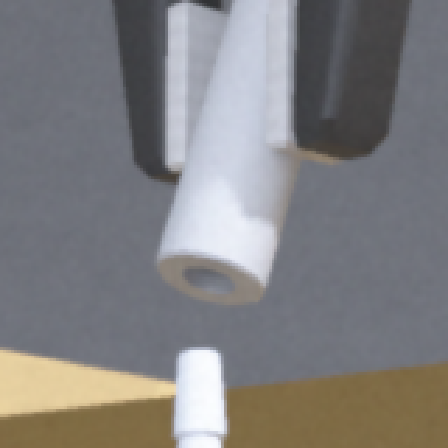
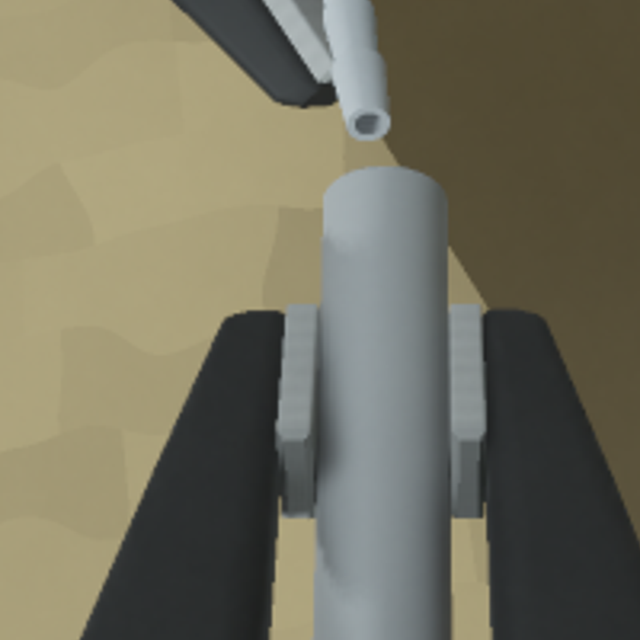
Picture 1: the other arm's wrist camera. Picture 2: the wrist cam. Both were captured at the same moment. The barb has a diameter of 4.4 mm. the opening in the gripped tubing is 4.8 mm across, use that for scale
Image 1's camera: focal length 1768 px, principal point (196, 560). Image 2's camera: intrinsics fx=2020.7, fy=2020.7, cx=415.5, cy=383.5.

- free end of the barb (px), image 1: (199, 355)
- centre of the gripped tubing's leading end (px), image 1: (208, 280)
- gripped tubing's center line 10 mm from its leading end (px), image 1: (239, 176)
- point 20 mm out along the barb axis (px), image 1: (198, 127)
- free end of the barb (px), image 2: (368, 124)
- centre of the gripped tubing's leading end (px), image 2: (385, 199)
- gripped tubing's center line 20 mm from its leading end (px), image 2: (383, 432)
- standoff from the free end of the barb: 7.0 mm
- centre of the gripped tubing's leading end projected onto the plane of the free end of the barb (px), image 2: (374, 139)
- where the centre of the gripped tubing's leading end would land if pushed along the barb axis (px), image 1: (209, 360)

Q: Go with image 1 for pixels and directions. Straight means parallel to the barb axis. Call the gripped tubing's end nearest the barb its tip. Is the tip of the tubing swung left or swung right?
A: It's swung left.

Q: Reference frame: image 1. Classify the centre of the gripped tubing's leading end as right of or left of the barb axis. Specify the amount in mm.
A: 0.8 mm right

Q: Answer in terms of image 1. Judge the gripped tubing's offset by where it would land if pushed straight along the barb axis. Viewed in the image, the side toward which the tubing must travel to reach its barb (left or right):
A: Left

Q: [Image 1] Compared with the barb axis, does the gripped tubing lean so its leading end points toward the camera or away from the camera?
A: toward

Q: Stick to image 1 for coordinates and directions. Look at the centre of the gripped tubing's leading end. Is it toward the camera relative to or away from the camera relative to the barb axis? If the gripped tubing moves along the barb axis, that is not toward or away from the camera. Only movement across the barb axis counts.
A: away

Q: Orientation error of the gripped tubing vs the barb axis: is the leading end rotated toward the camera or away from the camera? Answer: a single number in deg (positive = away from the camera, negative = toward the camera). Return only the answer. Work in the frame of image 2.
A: -13

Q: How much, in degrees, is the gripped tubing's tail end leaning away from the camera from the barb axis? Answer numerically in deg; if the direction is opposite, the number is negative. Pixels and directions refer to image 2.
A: 13
